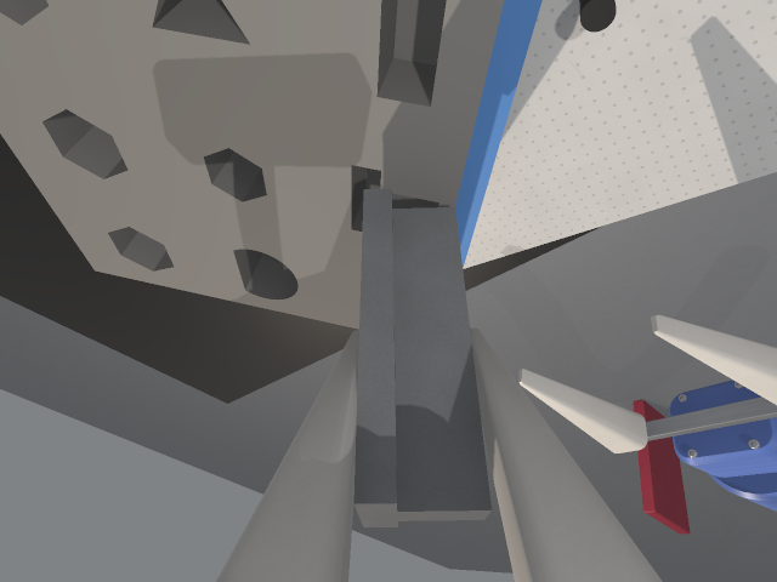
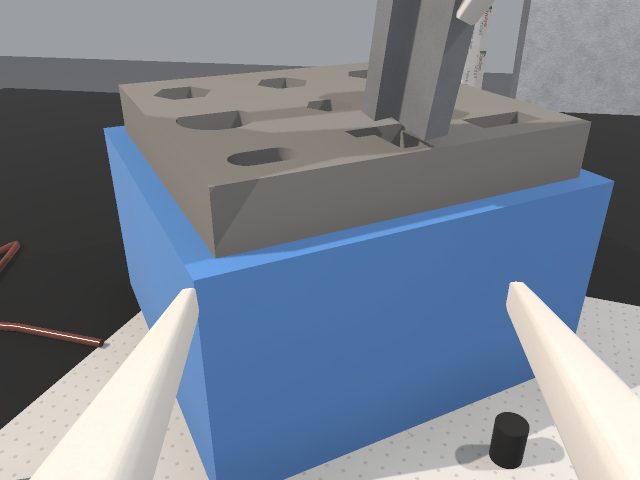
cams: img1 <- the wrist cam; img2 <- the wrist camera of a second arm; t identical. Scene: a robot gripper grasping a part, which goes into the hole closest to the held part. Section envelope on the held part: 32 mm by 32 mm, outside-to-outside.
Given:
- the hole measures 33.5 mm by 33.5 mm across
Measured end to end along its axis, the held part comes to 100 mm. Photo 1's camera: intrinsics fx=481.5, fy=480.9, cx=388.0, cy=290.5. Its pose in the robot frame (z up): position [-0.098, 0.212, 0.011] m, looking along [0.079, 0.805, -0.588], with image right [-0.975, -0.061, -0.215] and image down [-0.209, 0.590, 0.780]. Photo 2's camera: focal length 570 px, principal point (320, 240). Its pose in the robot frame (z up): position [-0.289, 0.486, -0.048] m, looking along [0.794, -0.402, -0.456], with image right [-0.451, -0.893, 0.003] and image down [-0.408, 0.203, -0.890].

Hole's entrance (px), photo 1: (393, 208)
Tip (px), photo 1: (410, 220)
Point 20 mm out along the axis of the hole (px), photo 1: (382, 245)
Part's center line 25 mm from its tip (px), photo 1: (412, 275)
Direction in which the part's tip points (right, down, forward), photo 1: [-0.01, -0.82, 0.57]
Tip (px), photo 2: (412, 121)
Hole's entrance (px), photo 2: (394, 136)
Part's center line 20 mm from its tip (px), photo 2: (421, 77)
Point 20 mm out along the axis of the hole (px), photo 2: (397, 91)
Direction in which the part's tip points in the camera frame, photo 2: [-0.08, 0.77, 0.63]
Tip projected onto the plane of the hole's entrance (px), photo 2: (410, 139)
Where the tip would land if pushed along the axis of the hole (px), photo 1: (414, 205)

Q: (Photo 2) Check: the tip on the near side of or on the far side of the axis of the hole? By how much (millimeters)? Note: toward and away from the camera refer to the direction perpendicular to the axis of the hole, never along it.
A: 4.3 mm to the near side

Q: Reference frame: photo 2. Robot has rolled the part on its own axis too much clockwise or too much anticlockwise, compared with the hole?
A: anticlockwise

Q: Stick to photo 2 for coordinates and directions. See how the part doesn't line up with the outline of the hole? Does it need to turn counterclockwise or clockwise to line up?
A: clockwise

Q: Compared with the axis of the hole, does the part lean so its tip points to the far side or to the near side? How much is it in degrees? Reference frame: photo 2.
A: 11.5° to the far side

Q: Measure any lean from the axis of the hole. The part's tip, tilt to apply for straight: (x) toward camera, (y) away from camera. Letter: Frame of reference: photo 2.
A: x

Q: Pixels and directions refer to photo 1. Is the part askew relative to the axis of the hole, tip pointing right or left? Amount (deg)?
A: 13.0° left

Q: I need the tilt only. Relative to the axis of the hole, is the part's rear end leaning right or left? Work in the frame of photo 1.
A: Right
